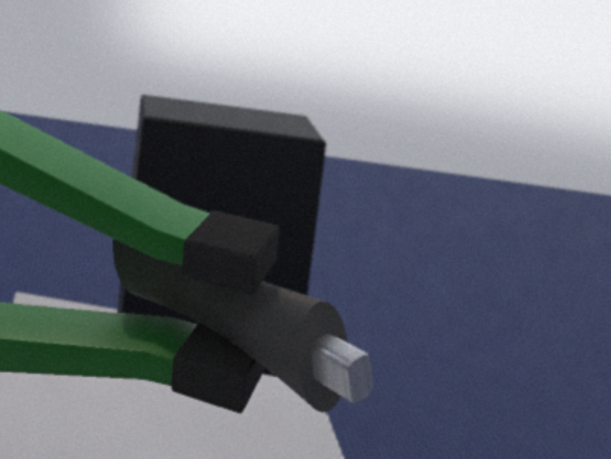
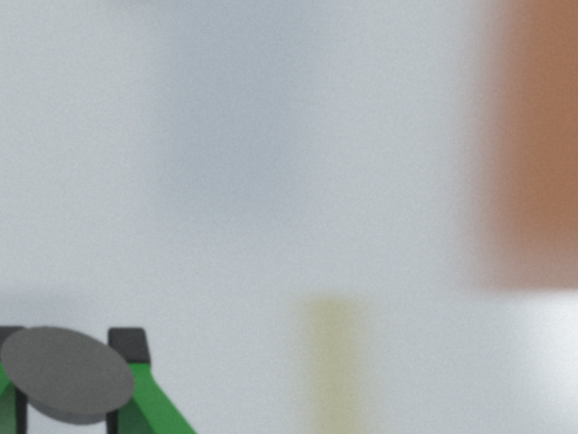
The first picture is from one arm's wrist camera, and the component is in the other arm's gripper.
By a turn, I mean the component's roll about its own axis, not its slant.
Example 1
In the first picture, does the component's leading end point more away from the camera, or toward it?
toward
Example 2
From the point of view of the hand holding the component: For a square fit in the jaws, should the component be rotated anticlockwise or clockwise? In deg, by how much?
anticlockwise, 17 deg
